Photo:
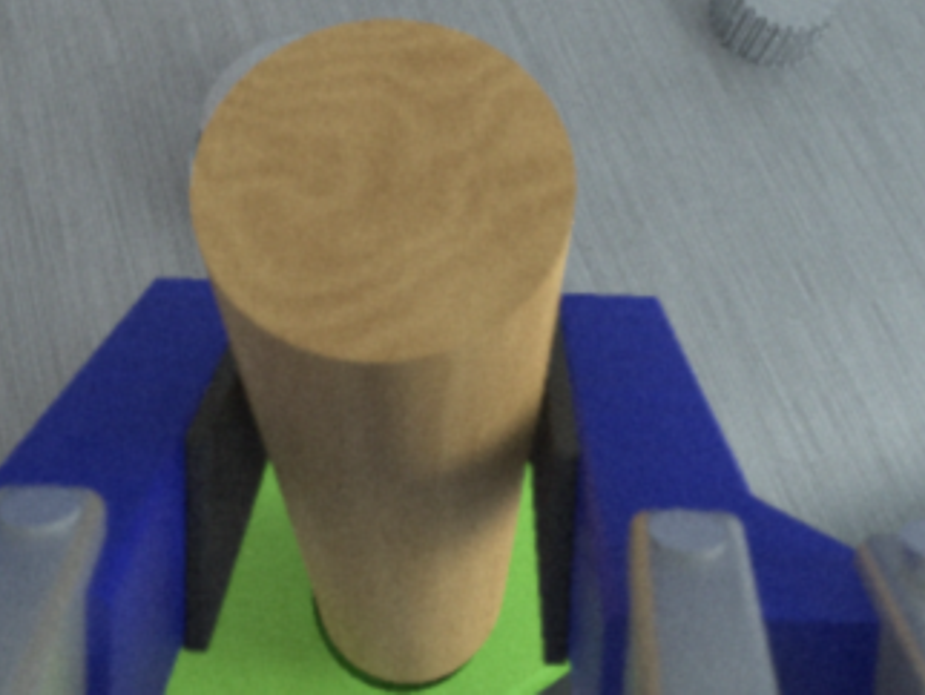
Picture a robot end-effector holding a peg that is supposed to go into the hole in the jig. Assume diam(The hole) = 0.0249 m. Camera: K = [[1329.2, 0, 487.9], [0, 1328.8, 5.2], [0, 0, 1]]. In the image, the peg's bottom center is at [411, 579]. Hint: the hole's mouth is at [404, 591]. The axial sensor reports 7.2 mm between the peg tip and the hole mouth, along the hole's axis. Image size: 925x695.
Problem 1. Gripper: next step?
Swing the peg's back end 8° to the right, pivoting on its bottom. Then slide it straight in.

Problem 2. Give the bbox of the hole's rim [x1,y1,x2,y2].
[312, 496, 493, 692]

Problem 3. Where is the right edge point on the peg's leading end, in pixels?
[504, 579]

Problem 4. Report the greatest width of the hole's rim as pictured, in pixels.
196 px

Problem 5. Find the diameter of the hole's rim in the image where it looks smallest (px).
182 px

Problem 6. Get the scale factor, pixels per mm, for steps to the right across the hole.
7.3

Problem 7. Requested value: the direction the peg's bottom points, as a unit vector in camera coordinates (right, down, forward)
[-0.03, 0.58, 0.81]

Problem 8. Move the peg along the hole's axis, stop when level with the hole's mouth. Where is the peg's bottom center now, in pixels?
[404, 591]

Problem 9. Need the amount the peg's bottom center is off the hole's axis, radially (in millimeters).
0.0 mm
